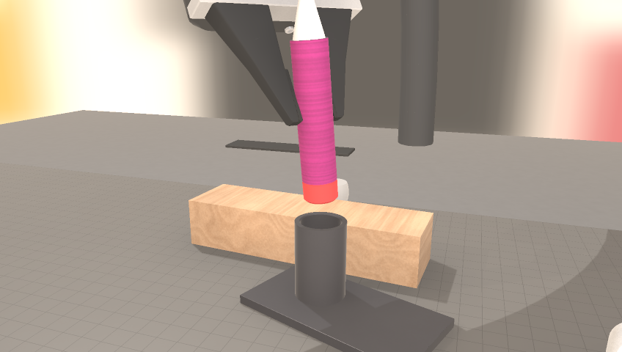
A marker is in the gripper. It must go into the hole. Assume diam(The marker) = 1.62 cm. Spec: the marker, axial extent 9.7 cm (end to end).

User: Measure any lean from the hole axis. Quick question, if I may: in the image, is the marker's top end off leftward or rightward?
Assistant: It is off 5° leftward.

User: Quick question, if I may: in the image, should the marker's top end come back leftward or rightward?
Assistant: It should come back 5° rightward.

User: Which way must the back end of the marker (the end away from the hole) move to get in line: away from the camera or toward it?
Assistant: Away from the camera
